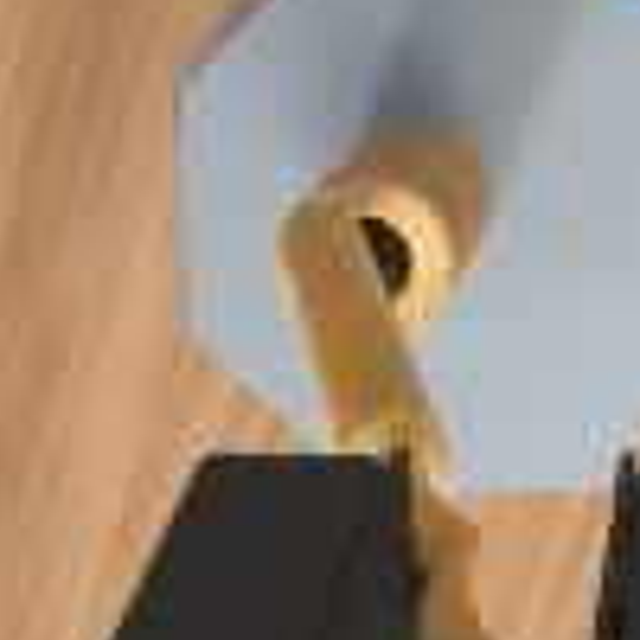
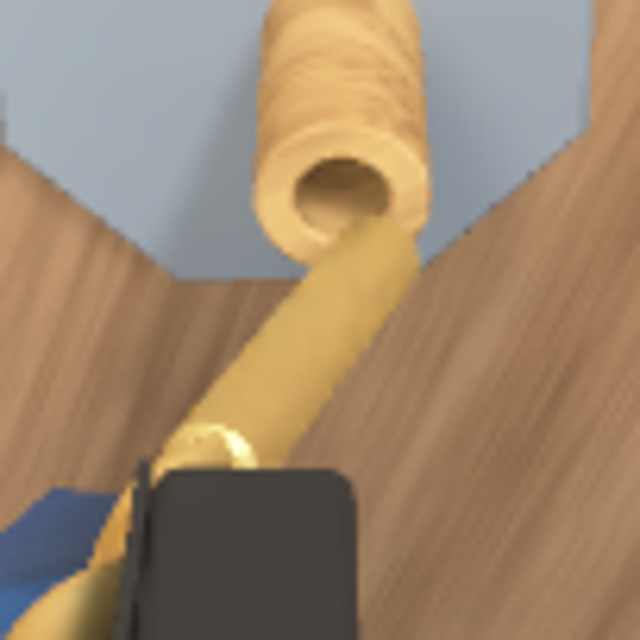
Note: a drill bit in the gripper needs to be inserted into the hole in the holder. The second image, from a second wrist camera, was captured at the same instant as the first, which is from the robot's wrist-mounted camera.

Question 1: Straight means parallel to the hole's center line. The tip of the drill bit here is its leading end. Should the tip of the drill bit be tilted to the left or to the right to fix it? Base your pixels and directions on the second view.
The tip should be tilted to the left.
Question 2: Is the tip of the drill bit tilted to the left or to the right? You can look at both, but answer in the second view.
The tip is tilted to the right.
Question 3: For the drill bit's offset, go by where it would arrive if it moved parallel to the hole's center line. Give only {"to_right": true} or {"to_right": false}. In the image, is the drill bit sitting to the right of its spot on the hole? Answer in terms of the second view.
{"to_right": true}
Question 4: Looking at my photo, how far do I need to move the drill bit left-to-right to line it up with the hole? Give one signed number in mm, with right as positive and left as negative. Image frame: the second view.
-3 mm
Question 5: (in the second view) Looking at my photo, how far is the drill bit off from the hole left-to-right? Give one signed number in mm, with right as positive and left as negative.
+3 mm
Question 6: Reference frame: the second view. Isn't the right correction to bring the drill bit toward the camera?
Yes
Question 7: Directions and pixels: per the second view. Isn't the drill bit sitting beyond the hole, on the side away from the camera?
Yes
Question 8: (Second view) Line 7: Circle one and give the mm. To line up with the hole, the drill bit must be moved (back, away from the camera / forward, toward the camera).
Forward, toward the camera, 3 mm
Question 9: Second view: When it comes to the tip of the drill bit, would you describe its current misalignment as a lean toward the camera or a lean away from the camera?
Away
